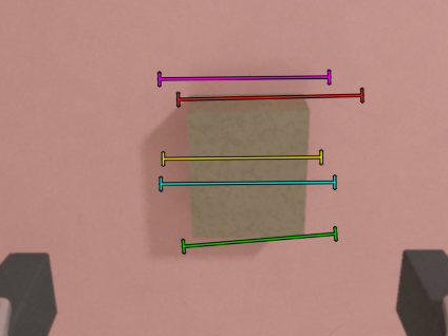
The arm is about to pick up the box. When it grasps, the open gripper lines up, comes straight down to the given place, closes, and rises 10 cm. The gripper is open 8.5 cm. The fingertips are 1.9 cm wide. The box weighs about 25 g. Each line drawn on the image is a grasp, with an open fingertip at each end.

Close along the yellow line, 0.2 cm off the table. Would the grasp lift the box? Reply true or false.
true
